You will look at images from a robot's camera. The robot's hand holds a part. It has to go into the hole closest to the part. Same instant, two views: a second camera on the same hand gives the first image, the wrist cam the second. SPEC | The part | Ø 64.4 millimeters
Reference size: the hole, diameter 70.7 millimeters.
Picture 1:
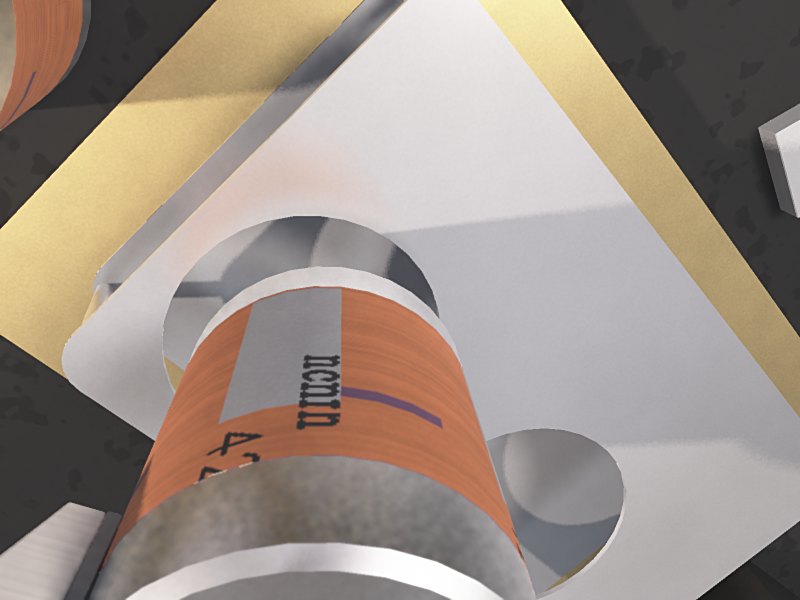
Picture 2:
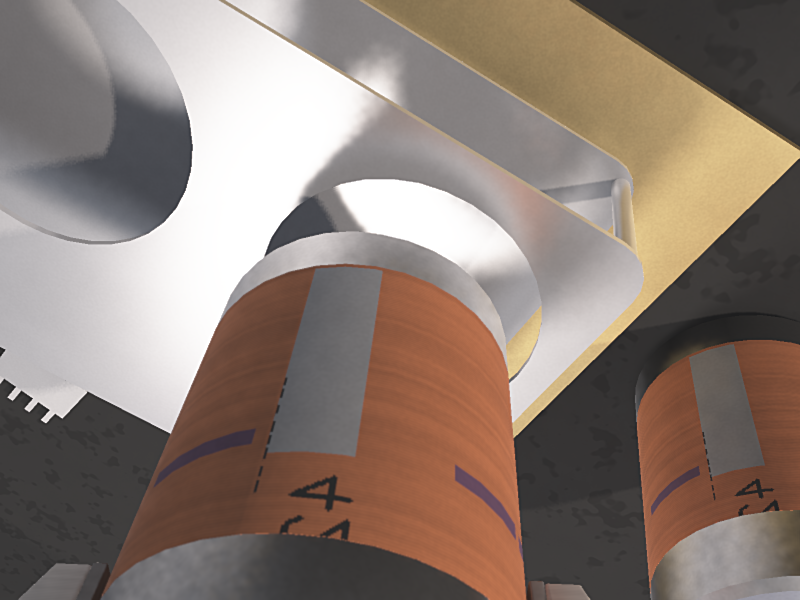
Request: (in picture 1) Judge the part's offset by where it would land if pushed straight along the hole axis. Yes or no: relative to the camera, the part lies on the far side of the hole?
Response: Yes
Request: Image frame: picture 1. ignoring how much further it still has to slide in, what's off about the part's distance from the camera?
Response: it's too far
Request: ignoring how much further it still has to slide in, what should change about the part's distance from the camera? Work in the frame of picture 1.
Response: make it closer
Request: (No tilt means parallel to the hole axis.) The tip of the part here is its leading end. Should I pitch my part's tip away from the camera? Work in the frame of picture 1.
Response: No.
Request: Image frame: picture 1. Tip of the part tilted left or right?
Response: Right
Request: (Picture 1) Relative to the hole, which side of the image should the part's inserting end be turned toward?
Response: Left
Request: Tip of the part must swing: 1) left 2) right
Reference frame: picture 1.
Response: 1
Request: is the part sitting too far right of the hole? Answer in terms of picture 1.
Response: yes
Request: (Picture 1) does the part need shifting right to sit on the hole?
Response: no
